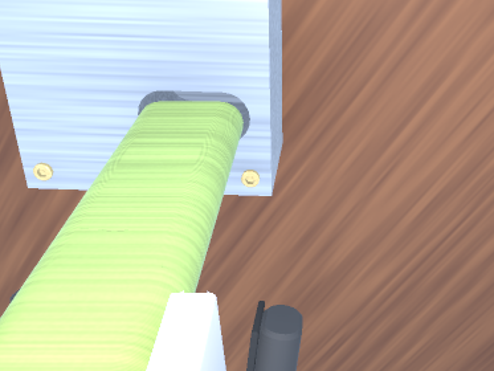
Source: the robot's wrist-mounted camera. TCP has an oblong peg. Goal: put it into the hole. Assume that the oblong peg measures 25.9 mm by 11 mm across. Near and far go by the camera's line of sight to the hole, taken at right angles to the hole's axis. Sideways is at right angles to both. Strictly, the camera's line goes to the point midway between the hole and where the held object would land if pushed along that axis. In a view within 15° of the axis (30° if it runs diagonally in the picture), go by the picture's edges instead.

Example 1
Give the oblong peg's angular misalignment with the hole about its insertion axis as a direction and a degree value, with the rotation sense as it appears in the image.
anticlockwise 2 deg
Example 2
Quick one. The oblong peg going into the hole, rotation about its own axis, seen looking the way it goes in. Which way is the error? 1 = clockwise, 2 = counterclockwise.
2
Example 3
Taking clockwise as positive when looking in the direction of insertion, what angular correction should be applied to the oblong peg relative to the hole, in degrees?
2°
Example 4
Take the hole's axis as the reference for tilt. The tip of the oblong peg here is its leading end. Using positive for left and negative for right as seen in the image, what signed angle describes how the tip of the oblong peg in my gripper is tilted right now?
2°
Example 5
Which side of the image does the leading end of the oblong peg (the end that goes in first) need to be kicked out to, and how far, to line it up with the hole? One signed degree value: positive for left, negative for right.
-2°
